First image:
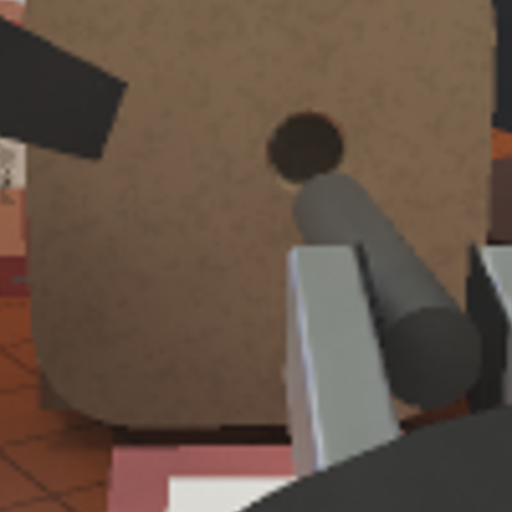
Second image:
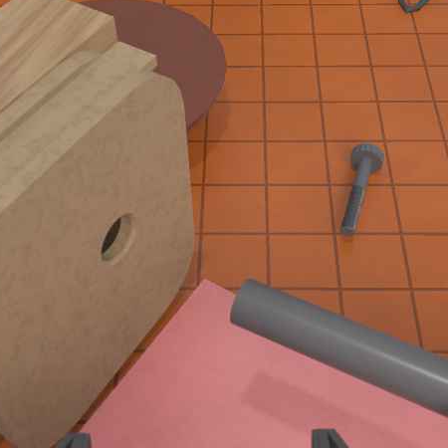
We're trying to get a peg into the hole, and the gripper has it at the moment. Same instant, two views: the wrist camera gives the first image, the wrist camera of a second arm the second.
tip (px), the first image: [331, 210]
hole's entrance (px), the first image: [308, 153]
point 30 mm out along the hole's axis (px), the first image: [326, 200]
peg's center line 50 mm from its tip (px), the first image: [398, 309]
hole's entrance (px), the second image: [119, 239]
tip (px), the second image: [241, 301]
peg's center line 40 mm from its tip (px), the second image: [406, 370]
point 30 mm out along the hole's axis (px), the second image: [220, 290]
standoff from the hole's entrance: 35.7 mm
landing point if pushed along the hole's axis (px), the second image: [119, 239]
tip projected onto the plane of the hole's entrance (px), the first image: [308, 153]
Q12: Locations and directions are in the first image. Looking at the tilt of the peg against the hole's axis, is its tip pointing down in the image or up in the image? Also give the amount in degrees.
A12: down, 2.3°
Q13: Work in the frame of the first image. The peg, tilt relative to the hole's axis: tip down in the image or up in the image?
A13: down
